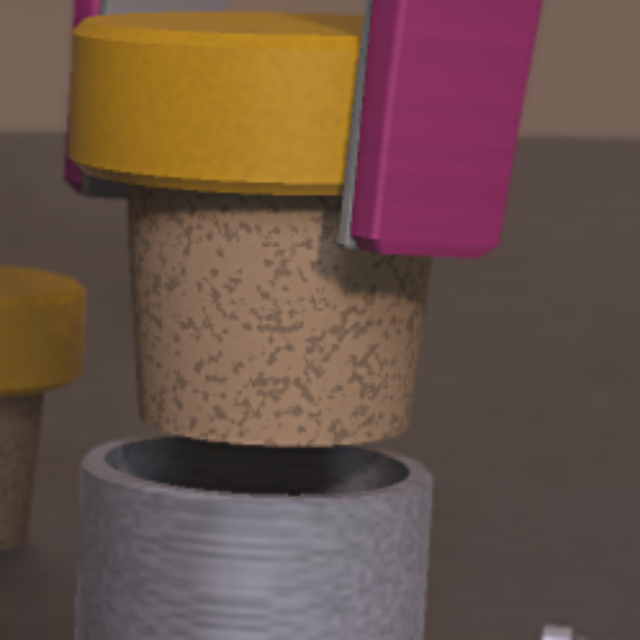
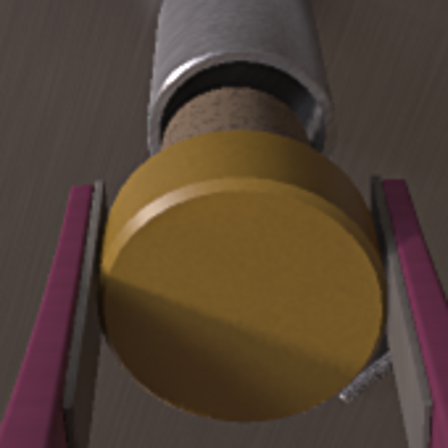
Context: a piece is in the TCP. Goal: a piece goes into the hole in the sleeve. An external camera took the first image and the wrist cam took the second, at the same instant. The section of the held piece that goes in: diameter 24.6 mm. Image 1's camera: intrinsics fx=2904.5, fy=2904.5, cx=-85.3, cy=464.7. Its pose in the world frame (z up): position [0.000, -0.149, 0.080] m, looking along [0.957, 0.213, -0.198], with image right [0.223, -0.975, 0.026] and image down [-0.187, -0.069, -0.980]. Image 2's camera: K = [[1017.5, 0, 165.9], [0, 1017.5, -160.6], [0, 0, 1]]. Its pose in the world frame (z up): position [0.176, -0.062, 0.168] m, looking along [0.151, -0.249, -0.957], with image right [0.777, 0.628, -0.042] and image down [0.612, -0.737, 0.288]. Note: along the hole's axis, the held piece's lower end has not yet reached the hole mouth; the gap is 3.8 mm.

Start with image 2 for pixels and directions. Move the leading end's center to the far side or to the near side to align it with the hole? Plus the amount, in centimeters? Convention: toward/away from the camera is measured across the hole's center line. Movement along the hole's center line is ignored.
0.07 cm to the near side

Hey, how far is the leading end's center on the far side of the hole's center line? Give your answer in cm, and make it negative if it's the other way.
0.07

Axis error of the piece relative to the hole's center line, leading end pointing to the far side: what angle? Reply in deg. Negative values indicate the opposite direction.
1
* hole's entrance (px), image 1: [256, 463]
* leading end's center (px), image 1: [273, 419]
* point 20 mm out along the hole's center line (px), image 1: [268, 220]
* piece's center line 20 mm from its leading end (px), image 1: [282, 174]
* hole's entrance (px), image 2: [241, 135]
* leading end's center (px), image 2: [235, 154]
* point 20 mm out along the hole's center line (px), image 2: [246, 221]
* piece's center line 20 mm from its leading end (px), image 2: [239, 243]
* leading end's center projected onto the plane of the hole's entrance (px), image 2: [235, 139]
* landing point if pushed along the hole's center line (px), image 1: [271, 465]
